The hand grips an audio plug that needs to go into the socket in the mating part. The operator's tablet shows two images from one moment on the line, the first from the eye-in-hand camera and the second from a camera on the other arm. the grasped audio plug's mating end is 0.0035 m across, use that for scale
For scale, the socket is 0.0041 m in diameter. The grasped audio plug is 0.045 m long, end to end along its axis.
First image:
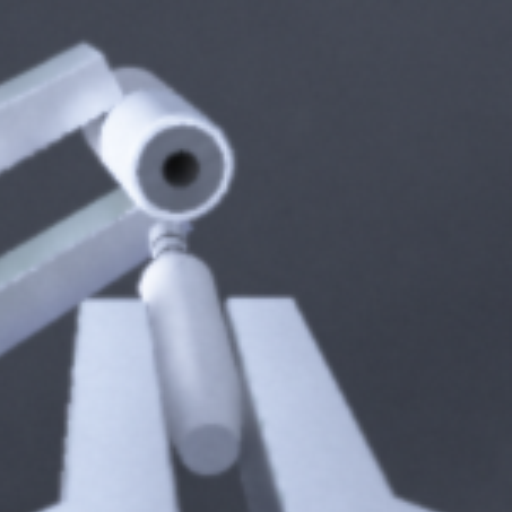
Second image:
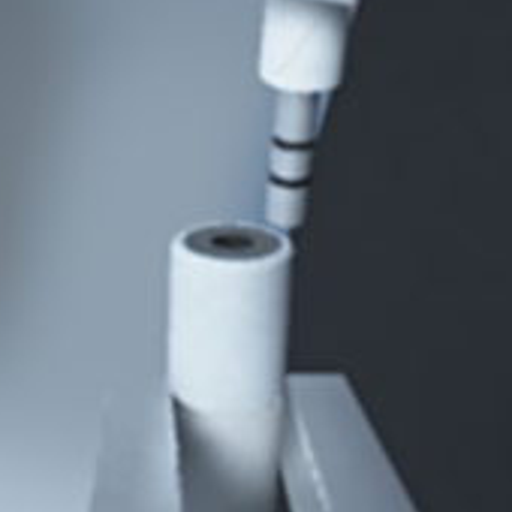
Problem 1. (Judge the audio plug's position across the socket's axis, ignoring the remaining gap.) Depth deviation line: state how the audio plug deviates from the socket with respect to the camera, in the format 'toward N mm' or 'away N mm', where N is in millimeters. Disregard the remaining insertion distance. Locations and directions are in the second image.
toward 4.2 mm
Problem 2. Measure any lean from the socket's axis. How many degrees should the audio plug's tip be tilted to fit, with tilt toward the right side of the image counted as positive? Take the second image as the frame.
2.0°
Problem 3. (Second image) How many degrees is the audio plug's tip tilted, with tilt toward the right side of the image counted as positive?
-2.0°
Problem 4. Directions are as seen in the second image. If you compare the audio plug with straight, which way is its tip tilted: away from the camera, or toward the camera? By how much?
Away from the camera, 9.7 degrees
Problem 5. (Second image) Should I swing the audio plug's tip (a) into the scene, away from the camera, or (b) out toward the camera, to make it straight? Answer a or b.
b
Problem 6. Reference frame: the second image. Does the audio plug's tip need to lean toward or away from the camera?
It needs to lean toward the camera.
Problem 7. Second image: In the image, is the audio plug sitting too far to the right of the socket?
Yes
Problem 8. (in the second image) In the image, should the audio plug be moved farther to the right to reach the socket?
No
